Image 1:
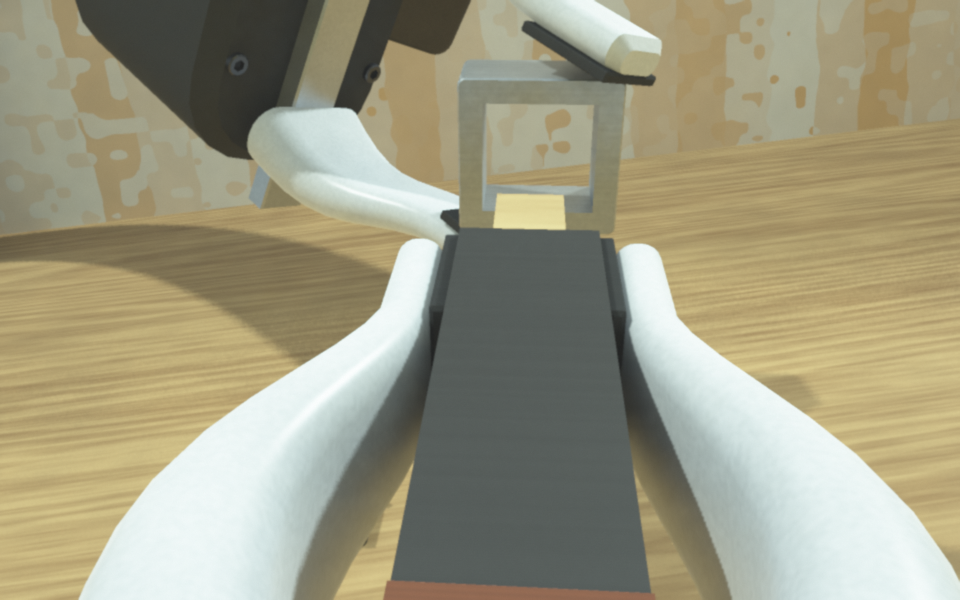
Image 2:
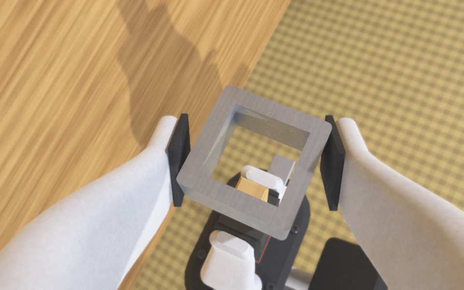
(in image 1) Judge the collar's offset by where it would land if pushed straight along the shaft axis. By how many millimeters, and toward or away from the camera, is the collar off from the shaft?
1.6 mm toward the camera.
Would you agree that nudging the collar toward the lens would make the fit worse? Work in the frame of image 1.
Yes
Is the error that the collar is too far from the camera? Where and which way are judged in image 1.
No
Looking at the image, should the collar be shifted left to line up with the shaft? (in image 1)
Yes
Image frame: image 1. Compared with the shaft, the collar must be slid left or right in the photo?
Left
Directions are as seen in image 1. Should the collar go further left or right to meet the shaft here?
left
